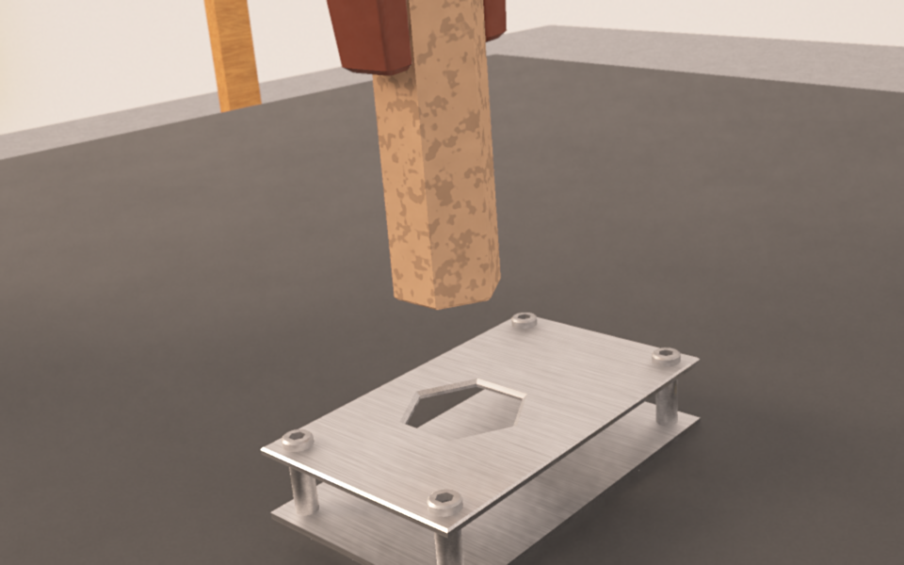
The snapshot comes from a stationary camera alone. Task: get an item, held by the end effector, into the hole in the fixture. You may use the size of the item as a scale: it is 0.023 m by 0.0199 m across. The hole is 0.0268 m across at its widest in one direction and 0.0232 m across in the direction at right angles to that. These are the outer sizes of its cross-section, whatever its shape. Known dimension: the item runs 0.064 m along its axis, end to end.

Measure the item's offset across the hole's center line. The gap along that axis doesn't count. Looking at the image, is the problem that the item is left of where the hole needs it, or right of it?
It's left of it.

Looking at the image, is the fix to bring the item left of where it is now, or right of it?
The fix is to bring it right.
